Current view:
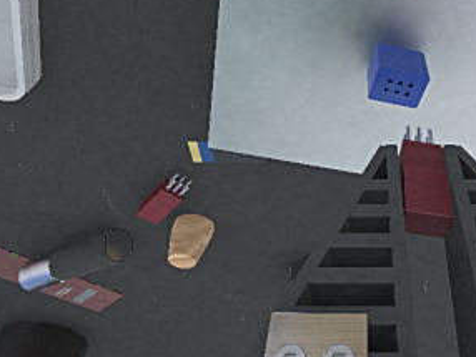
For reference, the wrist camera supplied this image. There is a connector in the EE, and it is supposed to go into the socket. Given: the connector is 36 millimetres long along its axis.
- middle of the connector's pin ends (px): (417, 132)
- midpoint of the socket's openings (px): (398, 88)
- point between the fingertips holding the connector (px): (417, 164)
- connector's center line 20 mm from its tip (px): (421, 177)
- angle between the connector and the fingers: 11 deg
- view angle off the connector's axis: 38 deg
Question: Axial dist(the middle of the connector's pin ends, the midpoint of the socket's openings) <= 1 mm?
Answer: no
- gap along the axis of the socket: 9.8 mm
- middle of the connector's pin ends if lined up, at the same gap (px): (401, 108)
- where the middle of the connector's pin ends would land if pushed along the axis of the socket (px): (414, 112)
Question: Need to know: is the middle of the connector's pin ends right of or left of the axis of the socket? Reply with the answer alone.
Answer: right
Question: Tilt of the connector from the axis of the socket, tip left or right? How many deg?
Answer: 3 deg right
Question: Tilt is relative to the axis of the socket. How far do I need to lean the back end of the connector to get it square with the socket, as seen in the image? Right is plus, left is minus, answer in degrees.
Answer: 3°
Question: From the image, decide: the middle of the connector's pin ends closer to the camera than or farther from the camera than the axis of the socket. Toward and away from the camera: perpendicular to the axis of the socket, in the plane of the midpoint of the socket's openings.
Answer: farther
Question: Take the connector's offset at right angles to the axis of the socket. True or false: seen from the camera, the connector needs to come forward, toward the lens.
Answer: True
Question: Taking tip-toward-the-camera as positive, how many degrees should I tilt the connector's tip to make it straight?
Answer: 7 degrees
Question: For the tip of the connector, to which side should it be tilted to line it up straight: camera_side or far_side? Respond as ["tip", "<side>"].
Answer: ["tip", "camera_side"]
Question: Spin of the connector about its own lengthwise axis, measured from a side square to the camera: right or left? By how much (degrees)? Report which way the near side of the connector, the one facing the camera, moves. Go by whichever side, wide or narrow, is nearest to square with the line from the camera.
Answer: 16 deg right
